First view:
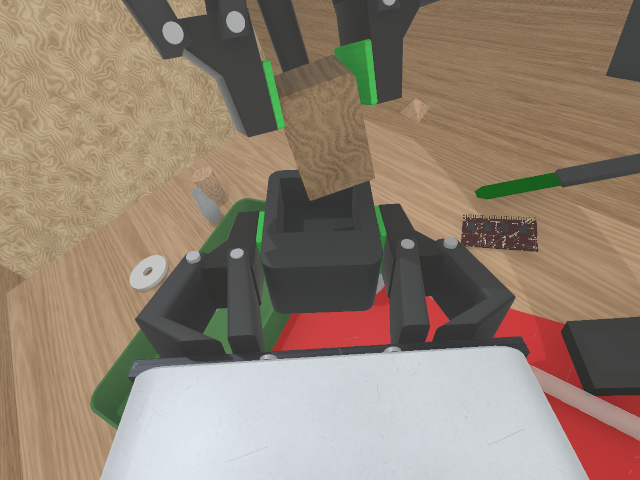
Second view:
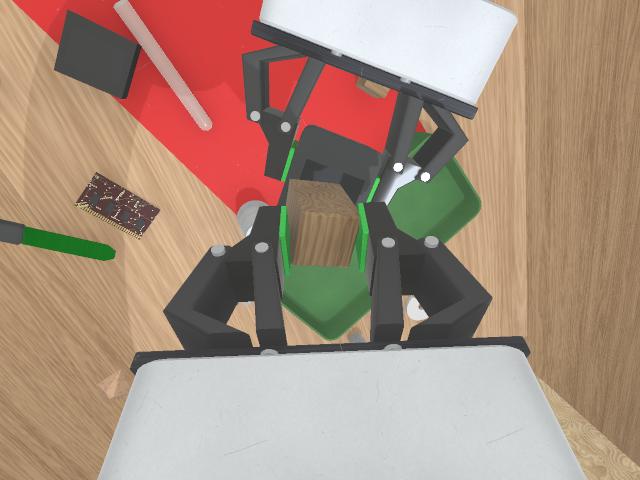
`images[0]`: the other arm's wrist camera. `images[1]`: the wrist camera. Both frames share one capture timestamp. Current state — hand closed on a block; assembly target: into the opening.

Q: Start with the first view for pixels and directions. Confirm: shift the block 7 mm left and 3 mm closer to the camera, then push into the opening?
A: No. Swing the block's tail end 14° right and 6° closer to the camera, pivoting on its leading end. Roll it 11° clockwise, as seen from its tail end. Then make that move, and slide it straight in.
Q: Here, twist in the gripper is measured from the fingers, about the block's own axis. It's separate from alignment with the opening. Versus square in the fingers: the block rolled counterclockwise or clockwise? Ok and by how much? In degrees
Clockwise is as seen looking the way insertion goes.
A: clockwise, 12°
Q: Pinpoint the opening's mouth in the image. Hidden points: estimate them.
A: (317, 202)
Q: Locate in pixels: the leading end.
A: (335, 174)
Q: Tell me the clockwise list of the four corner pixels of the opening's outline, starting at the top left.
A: (279, 178), (353, 175), (361, 229), (275, 233)
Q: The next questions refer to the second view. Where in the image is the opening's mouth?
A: (325, 198)
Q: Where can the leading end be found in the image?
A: (310, 204)
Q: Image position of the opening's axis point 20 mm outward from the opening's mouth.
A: (326, 208)
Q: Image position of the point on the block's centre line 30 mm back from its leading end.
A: (323, 233)
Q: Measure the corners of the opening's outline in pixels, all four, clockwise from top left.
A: (306, 158), (365, 180), (342, 236), (286, 216)
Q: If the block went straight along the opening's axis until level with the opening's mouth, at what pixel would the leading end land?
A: (310, 198)
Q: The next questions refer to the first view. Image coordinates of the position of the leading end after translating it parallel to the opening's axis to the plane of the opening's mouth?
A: (334, 196)
